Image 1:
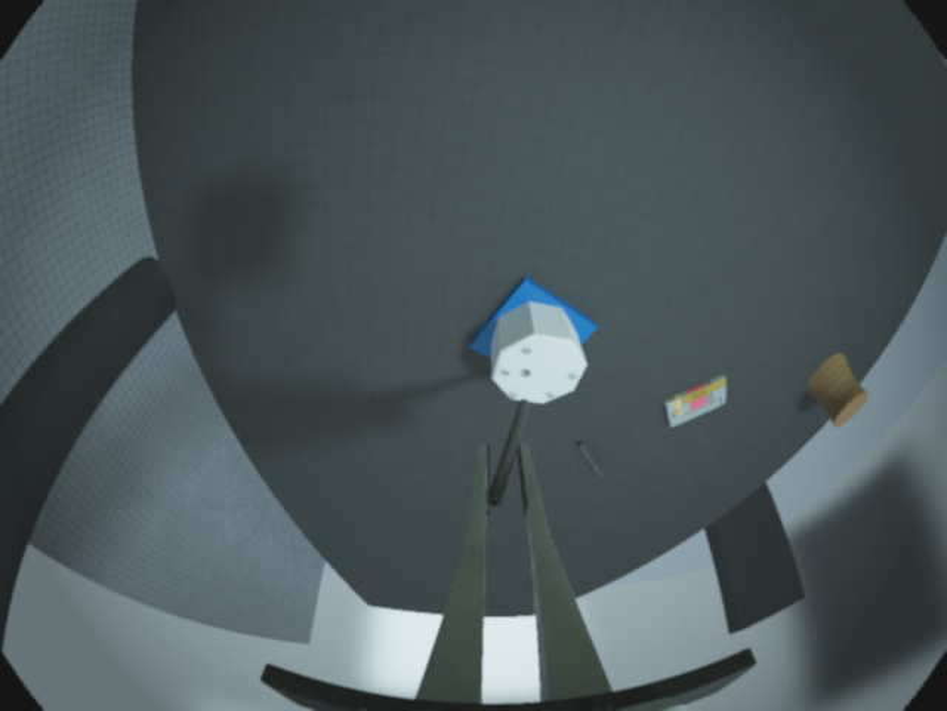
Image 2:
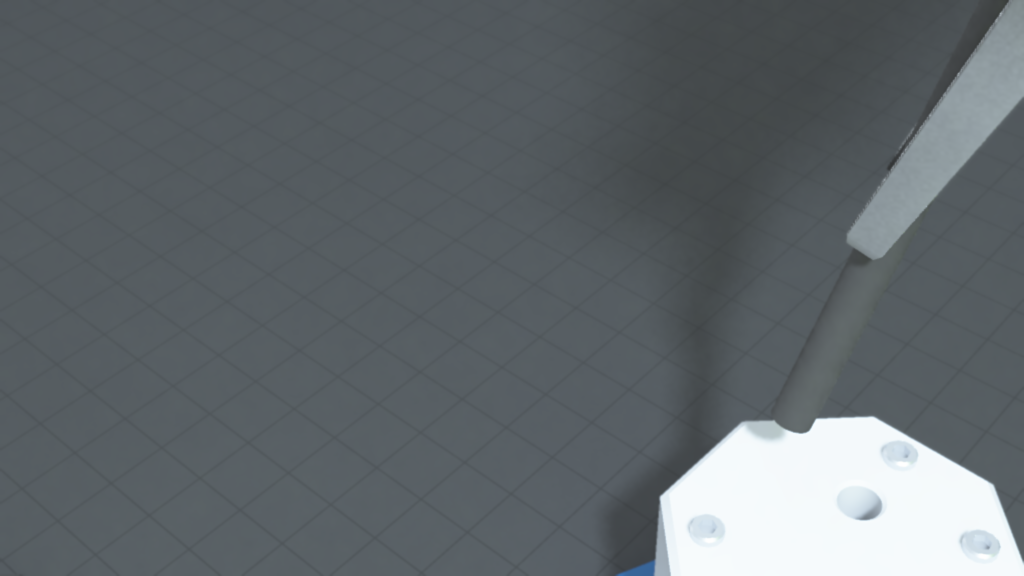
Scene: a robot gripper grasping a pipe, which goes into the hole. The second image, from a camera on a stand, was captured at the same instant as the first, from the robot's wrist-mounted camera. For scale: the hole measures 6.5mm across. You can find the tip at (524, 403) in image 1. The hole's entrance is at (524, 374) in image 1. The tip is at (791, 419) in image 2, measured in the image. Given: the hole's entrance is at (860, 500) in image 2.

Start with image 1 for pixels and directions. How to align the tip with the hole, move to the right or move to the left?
right
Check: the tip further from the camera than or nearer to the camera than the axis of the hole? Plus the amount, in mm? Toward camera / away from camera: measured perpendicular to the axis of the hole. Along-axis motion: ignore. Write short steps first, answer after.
Image 1: tip at (524, 403), hole at (524, 374)
Image 2: tip at (791, 419), hole at (860, 500)
Let g be the gap along the axis, d the offset away from image 1's camera, and s the offset to the right in image 1
s ≈ -1.8 mm
In image 1 it looks 15.8 mm out along the axis: 0.7 g + 0.71 d = 15.8
In image 2 it looks -11.7 mm across the axis (right is positive): -1.0 d - 0.05 s = -11.7
Solving: g = 10.6 mm, d = 11.8 mm
Final answer: further, 11.8 mm
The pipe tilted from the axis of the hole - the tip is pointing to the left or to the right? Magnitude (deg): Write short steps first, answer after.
Tip at (524, 403)
50 mm back along its center line: (503, 470)
If it were straight, that would be at (532, 485)
The difference has a component of 26.3 px to the left
At about 2.25 px/mm, that's 26.3 / 2.25 = 11.7 mm
Its tail end leans asin(11.7 / 50) = 14° that way, so its tip points to the right
Final answer: right, 14°
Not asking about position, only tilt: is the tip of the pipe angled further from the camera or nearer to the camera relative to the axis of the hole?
further
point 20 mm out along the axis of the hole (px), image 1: (527, 401)
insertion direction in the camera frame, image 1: [0.02, -0.66, 0.75]
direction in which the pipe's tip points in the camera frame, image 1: [0.29, -0.48, 0.83]
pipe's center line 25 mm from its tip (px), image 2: (864, 278)
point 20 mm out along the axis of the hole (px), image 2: (881, 403)
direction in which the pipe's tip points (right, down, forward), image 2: [-0.28, 0.80, 0.53]
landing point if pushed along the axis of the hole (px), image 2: (783, 468)
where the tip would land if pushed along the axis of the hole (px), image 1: (523, 389)
